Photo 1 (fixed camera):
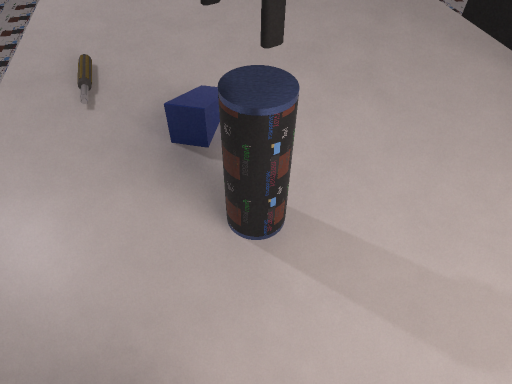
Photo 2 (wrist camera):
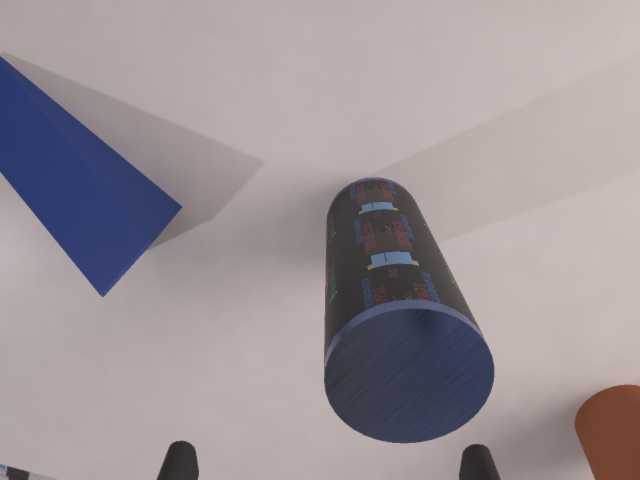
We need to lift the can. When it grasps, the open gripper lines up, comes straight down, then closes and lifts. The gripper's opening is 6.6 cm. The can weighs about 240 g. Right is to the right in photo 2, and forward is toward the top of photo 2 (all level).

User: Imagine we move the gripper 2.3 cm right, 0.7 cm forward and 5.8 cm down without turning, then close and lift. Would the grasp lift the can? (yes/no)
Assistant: yes
